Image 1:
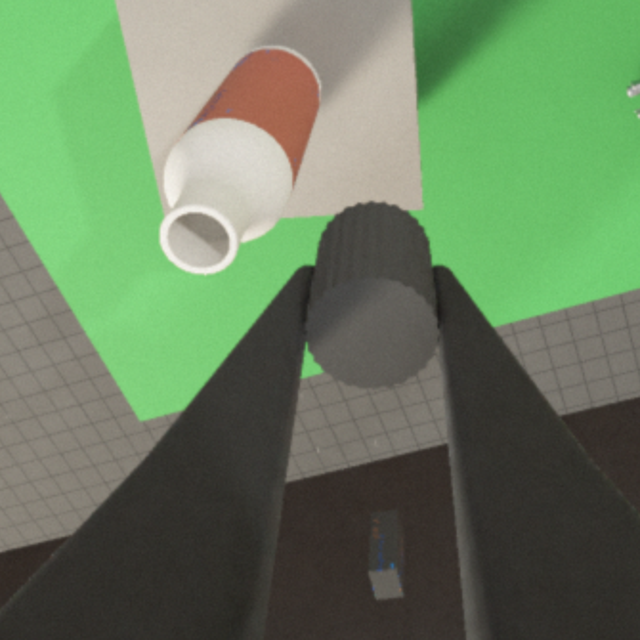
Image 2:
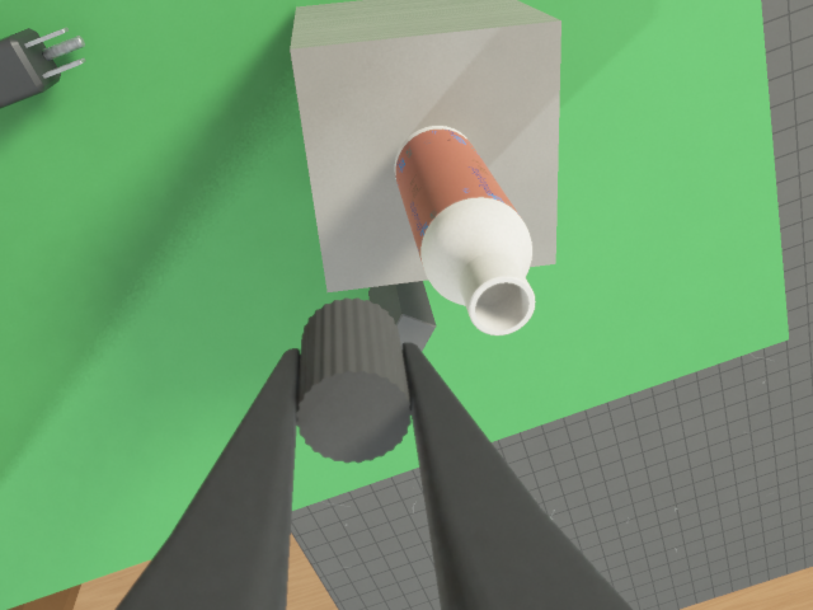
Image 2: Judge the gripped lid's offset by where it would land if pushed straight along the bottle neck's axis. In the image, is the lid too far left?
Yes
